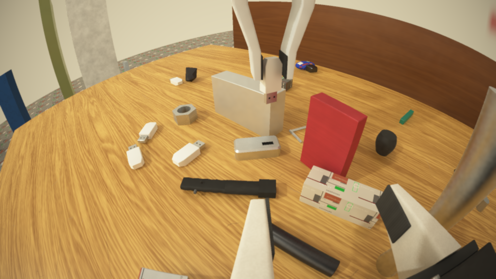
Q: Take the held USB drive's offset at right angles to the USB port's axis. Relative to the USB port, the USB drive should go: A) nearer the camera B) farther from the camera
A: B

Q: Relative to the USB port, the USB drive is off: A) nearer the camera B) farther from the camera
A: A

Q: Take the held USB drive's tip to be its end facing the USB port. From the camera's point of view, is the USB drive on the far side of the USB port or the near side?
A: The near side
